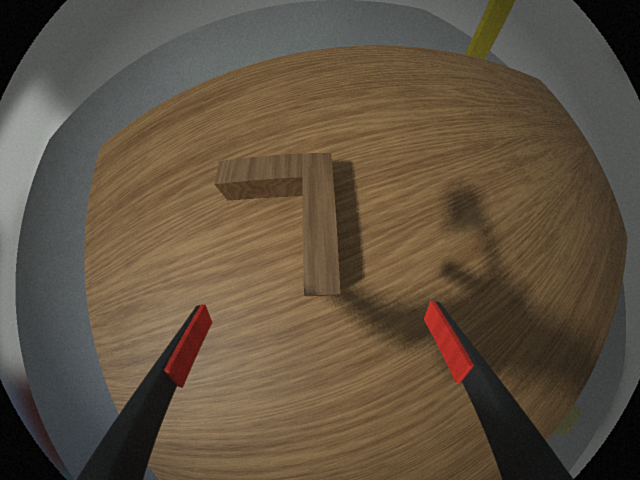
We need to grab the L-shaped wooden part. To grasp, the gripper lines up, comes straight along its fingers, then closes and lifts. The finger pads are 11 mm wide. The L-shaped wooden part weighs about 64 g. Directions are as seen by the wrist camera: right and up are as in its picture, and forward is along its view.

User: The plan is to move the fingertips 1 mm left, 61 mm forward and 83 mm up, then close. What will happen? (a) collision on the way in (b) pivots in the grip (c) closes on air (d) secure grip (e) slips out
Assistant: a

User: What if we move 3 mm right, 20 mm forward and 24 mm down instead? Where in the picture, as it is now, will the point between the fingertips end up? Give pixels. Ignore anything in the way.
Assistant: [324, 346]

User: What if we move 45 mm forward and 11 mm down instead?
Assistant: [318, 310]

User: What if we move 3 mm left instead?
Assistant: [311, 318]

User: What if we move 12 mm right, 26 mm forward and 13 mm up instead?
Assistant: [340, 277]

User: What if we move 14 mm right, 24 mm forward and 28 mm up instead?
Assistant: [345, 248]

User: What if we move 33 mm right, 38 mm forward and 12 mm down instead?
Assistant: [372, 312]

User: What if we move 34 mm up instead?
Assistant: [318, 235]

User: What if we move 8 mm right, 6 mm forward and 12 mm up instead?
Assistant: [336, 286]
